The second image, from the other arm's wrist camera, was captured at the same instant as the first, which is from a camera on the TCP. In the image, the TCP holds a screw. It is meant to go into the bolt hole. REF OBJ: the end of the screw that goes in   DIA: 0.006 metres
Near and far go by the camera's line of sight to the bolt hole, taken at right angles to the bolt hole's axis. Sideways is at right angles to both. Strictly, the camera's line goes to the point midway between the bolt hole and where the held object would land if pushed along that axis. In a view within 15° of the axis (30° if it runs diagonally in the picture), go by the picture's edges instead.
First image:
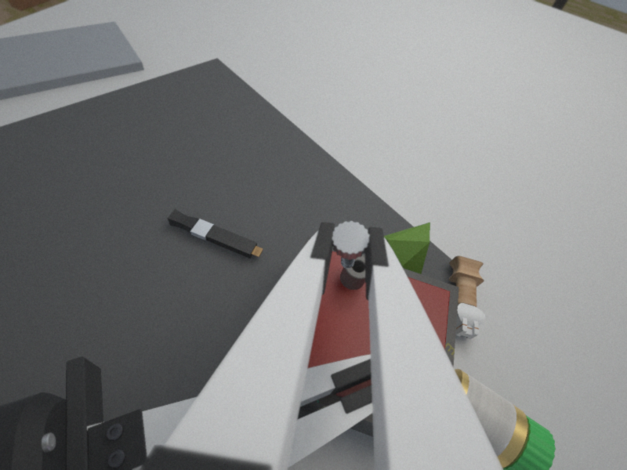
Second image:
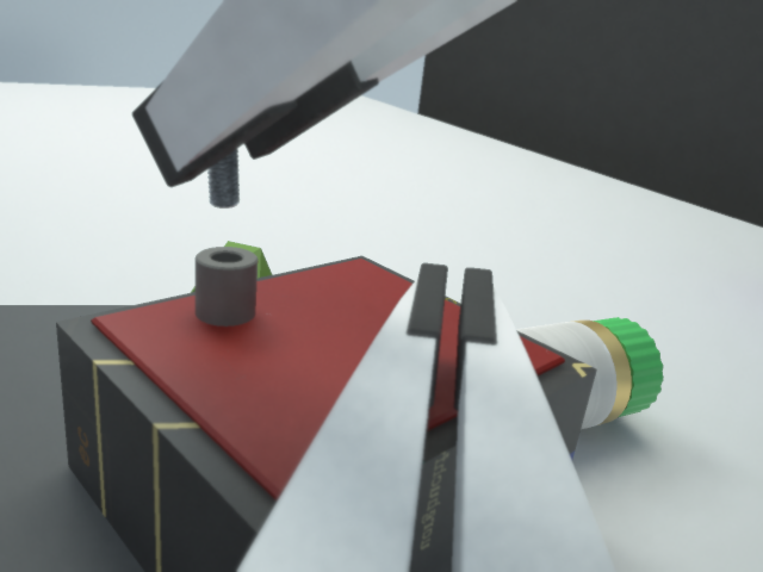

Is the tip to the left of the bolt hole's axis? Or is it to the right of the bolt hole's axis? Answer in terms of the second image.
left

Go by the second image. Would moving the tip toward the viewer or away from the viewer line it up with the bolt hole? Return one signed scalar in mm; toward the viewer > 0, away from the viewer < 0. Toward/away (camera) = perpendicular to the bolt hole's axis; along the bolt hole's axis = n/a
-12.1

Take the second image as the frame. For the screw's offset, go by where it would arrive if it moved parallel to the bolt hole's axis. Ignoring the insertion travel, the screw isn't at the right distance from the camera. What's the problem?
It's too close to the camera.

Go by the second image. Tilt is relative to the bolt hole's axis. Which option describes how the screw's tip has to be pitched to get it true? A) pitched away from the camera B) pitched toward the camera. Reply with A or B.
B

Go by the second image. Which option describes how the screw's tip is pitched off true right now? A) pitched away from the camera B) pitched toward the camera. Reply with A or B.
A
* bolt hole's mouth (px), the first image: (358, 266)
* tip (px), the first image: (347, 262)
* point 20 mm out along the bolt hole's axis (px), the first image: (369, 245)
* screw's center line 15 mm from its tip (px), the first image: (349, 247)
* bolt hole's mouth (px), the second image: (226, 256)
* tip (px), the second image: (224, 202)
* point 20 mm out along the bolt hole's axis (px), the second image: (228, 166)
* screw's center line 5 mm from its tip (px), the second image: (223, 178)
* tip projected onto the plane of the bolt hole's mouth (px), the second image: (223, 277)
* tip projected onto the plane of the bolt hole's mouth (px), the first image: (340, 278)

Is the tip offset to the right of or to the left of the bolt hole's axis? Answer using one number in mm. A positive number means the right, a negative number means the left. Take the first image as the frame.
-5.4

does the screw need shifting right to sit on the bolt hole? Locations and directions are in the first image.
yes
